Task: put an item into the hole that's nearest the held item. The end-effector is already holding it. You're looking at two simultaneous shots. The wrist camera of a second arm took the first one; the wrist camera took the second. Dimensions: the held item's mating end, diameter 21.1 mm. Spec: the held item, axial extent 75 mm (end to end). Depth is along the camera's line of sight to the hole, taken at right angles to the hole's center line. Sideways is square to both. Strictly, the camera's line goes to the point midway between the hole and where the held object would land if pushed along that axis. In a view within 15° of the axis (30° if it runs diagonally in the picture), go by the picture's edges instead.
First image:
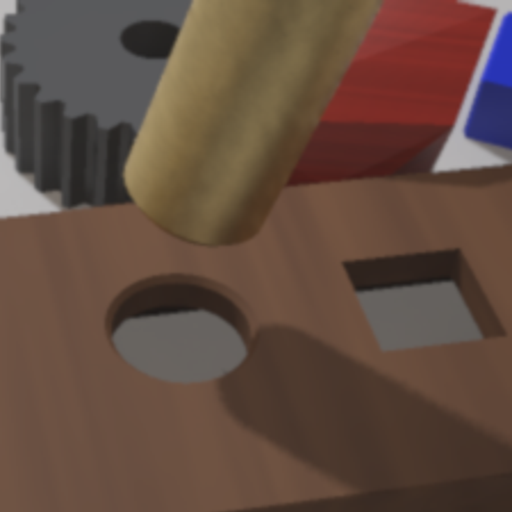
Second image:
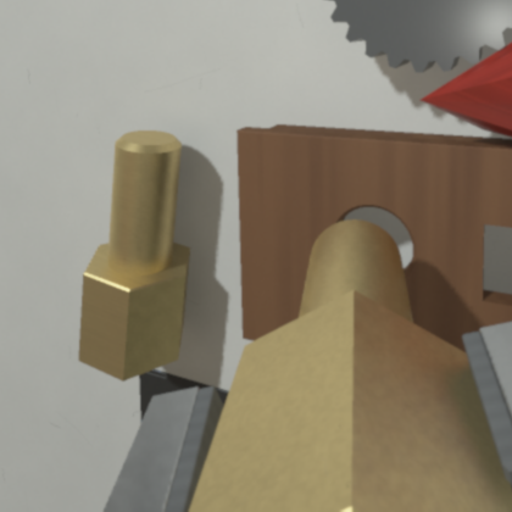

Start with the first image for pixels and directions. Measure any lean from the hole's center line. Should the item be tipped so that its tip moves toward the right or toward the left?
Its tip should move toward the right.
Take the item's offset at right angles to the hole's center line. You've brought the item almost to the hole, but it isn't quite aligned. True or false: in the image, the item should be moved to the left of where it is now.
False
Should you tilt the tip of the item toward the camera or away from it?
away
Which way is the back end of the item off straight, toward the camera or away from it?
Away from the camera, by 4°.
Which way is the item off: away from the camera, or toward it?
away
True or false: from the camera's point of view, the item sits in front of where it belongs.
False
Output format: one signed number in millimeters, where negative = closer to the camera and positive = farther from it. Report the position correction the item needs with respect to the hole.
-5
